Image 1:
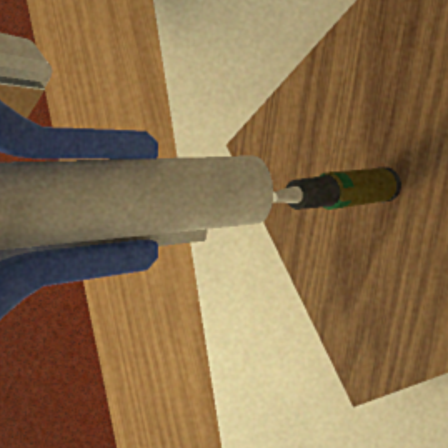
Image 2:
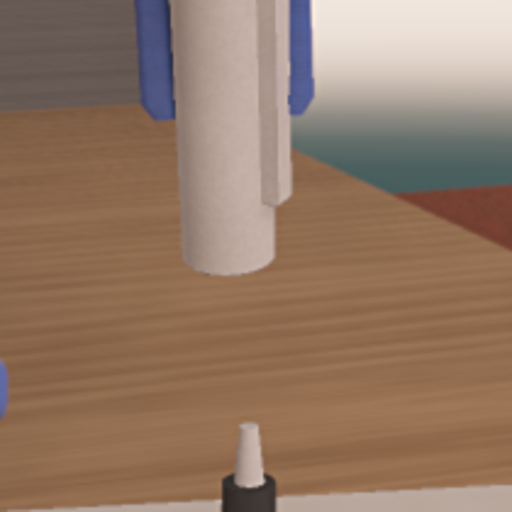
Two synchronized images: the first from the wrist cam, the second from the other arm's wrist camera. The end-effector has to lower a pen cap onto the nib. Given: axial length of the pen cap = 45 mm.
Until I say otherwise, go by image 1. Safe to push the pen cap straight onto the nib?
No. Swing the pen cap's back end 11.6 degrees closer to the camera, pivoting on its leading end. Move the pen cap 1.8 mm down in the image and 13.8 mm farther from the camera. Then guide it straight on.
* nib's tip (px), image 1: (273, 197)
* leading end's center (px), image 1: (254, 189)
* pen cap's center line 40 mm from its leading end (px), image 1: (15, 204)
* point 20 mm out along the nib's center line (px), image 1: (203, 205)
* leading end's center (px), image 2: (228, 256)
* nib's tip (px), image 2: (248, 426)
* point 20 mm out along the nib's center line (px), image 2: (248, 273)
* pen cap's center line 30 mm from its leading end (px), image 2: (221, 35)
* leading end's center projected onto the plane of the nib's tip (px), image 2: (229, 392)
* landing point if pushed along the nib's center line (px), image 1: (321, 183)
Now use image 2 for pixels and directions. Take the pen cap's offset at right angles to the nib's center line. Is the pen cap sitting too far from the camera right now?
Yes
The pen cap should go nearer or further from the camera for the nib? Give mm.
Nearer, 13.7 mm.
